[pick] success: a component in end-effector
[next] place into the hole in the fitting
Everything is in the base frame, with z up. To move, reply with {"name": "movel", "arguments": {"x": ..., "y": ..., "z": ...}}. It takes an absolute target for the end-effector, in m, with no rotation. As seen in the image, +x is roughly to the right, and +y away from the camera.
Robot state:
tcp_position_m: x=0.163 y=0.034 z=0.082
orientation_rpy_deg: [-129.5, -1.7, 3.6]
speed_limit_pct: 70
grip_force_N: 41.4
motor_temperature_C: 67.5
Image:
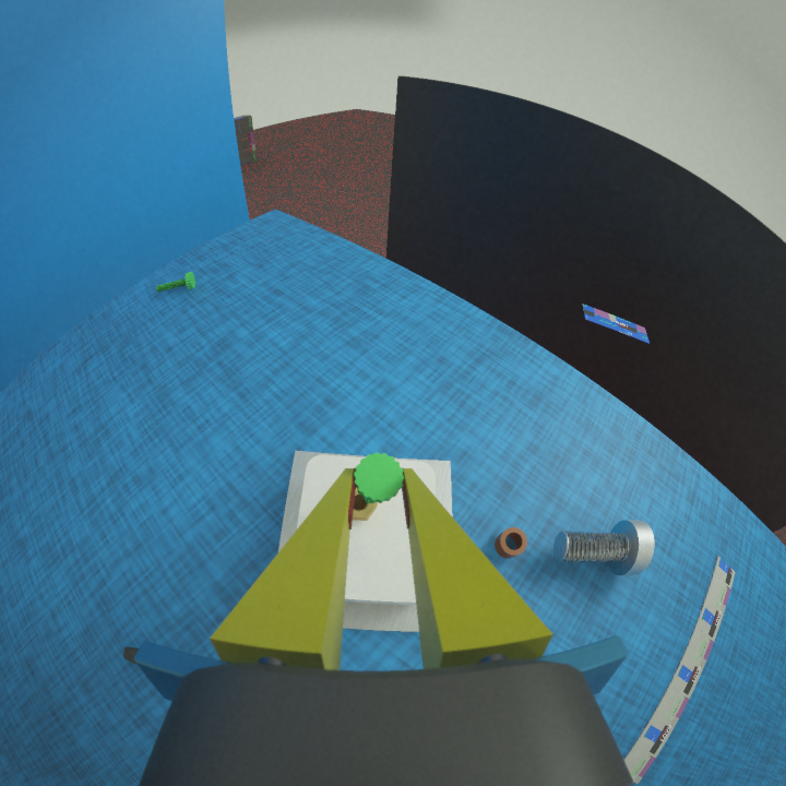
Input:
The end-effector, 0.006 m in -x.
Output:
{"name": "movel", "arguments": {"x": 0.157, "y": 0.034, "z": 0.082}}
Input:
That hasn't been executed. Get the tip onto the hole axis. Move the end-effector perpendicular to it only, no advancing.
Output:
{"name": "movel", "arguments": {"x": 0.157, "y": 0.034, "z": 0.082}}
